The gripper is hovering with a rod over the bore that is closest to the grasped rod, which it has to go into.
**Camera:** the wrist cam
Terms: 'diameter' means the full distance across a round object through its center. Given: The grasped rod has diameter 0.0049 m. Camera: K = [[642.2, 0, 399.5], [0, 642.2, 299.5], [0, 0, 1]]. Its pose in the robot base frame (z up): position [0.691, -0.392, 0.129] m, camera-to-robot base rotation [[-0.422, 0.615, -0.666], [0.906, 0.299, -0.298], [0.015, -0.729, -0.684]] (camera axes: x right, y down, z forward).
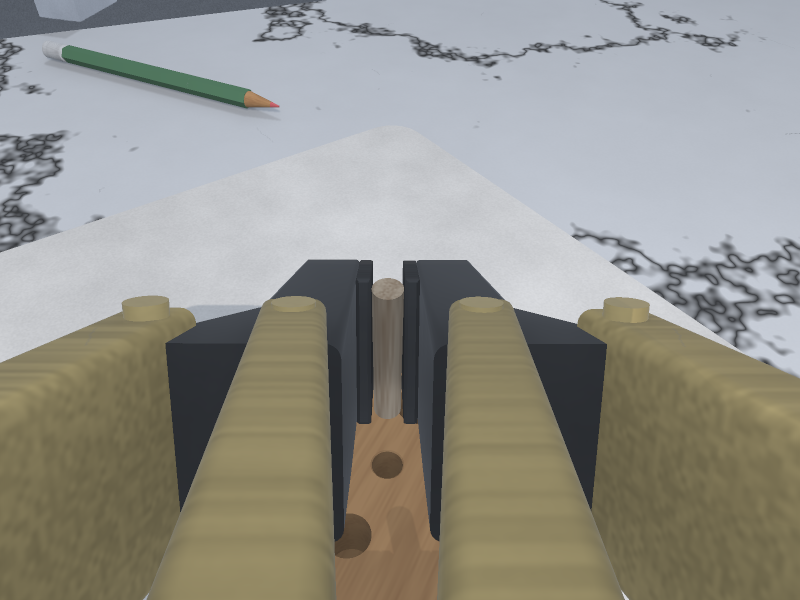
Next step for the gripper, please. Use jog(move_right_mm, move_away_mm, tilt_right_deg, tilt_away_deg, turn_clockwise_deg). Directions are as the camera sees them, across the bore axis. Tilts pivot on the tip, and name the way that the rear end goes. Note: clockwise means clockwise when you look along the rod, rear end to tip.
jog(0.0, -0.2, 0, 0, 0)
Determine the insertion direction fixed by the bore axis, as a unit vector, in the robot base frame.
[0.00, 0.00, -1.00]
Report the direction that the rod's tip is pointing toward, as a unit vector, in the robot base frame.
[0.00, 0.00, -1.00]
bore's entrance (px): (387, 464)
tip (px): (387, 408)
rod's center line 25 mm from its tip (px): (387, 310)
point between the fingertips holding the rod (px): (387, 325)
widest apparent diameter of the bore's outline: 31 px
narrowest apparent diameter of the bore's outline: 27 px
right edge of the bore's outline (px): (402, 464)
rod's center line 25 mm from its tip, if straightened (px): (387, 309)
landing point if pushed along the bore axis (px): (387, 463)
